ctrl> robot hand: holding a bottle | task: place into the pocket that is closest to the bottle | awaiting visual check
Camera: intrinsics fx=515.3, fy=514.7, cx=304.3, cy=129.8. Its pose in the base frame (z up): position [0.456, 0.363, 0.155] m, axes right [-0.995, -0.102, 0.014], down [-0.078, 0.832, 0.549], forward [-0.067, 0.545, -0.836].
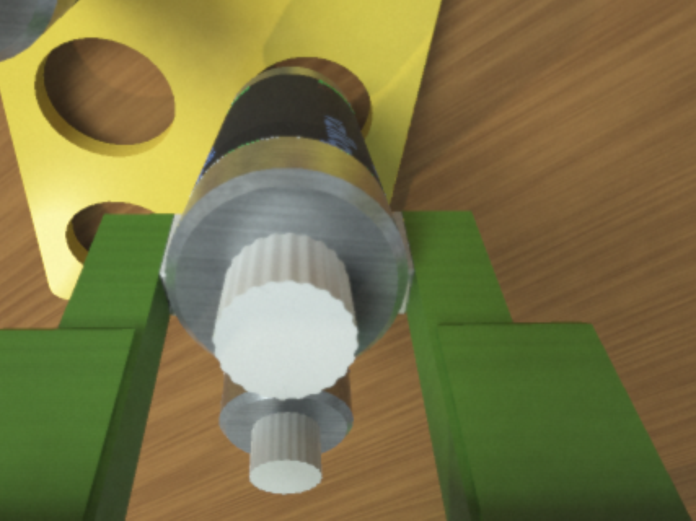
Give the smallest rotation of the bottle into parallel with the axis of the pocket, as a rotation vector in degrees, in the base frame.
[-15, -1, 0]
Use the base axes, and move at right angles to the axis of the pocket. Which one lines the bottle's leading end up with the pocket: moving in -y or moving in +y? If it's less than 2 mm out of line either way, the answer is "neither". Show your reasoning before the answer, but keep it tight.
Move right ≈ 4.6 mm, along [-0.99, -0.10, 0.00]
Move away from the camera ≈ 3.3 mm, along [-0.10, 0.99, 0.00]
y: 4.6 × -0.1 + 3.3 × 0.99 = 2.8 mm
Final answer: +y
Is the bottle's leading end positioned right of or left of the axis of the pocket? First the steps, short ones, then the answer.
Leading end at (291, 128), pocket at (305, 117)
Gap along the axis ≈ 11.3 mm
Pushed straight in, it lands at (291, 108)
Its miss has a component of 14.5 px left
Scale that way ≈ 3.12 px/mm
Offset = 14.5 / 3.12 = 4.6 mm
Final answer: left
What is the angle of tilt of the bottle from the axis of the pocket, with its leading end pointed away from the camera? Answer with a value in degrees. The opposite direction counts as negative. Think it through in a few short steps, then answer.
If it were straight, the bottle would be seen about 33° from end-on
It's seen about 18° from end-on
Its tail end leans 33 - 18 = 15° towards the camera, so its leading end points away from the camera
Final answer: 15
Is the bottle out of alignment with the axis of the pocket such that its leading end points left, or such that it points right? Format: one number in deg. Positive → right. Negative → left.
0
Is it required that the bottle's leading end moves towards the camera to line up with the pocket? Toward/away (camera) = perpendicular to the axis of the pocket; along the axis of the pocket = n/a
no
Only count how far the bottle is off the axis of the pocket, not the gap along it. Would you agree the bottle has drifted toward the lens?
Yes
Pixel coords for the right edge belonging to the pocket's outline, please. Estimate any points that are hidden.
(372, 117)
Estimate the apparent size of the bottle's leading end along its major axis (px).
114 px
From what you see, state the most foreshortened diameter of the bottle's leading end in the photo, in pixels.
107 px
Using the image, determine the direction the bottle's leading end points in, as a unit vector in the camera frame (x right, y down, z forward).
[-0.02, -0.31, 0.95]
